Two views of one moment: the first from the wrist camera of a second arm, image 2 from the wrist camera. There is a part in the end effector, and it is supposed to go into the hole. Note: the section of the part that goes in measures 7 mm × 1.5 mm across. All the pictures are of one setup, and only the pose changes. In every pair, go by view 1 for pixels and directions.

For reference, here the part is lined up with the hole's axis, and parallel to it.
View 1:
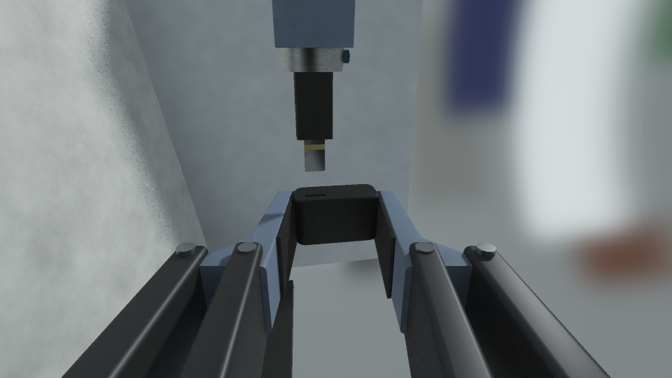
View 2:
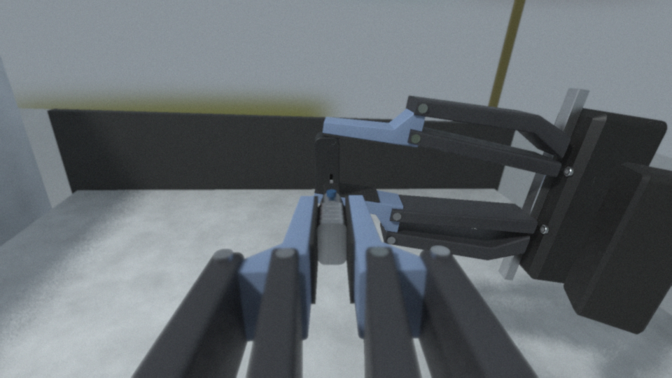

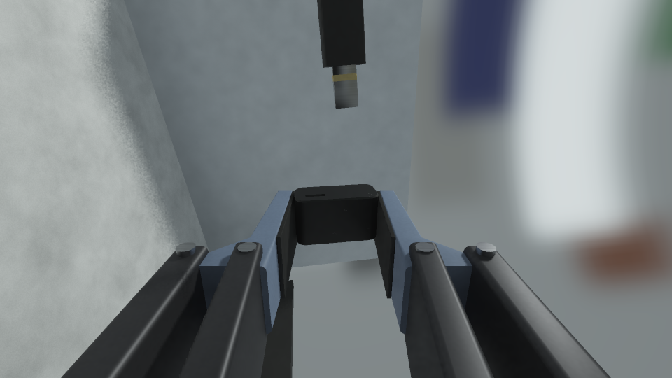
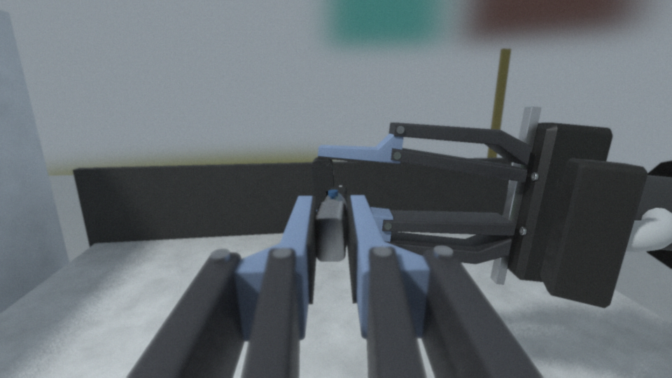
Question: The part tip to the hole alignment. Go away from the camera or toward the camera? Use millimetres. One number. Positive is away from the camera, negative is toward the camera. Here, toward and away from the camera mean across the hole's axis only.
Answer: 6.8
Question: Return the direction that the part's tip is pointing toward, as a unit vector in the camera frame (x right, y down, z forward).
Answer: [0.08, 0.95, 0.31]
